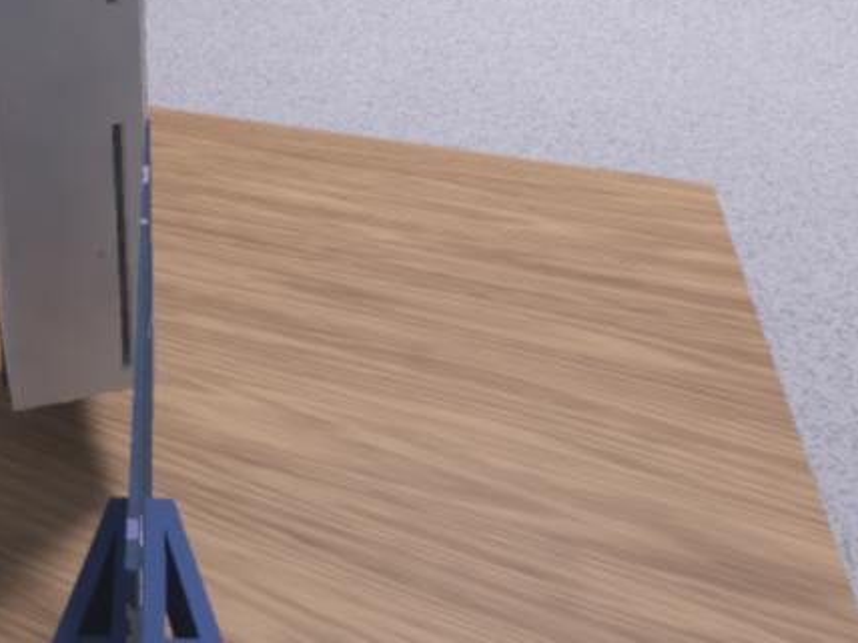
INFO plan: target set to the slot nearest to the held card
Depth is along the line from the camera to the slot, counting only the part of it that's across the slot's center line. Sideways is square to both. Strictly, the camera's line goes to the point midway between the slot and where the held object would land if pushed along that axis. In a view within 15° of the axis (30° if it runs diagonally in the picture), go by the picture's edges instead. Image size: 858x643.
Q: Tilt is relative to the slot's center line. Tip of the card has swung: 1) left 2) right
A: 2
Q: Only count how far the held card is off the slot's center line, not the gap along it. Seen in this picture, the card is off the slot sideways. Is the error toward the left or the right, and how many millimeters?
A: Toward the right, 4 mm
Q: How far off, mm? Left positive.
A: -4 mm
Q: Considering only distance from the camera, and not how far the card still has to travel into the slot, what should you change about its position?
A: Move it farther from the camera
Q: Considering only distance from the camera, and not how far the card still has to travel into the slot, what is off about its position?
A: It is too close to the camera
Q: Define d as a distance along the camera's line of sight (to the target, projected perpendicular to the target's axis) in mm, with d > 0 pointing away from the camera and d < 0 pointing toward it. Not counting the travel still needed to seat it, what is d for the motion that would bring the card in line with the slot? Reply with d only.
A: 6
